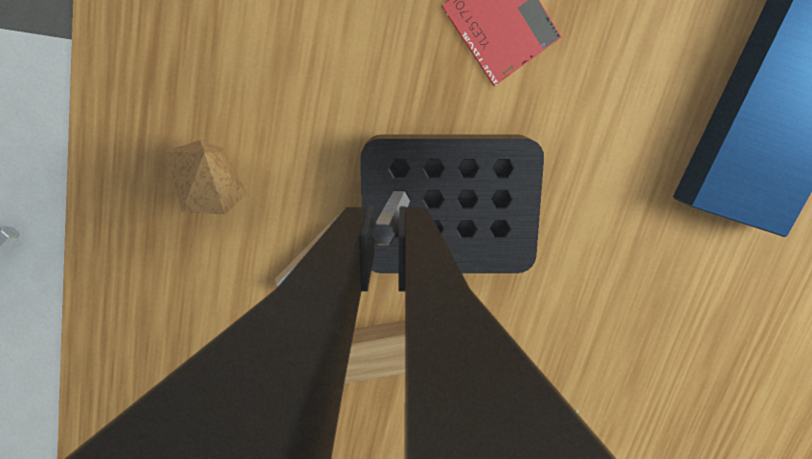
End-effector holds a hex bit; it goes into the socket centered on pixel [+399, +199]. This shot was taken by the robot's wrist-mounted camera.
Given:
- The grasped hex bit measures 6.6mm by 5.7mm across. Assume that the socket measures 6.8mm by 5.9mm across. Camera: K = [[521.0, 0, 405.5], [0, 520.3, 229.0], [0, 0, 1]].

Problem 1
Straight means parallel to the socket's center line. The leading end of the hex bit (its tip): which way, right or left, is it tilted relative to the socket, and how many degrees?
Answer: Right, 6°

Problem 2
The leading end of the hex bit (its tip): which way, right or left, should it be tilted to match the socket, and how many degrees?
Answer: Left, 6°

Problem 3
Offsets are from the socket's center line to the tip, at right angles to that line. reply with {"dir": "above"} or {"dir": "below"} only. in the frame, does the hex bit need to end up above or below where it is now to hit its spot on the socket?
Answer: {"dir": "below"}
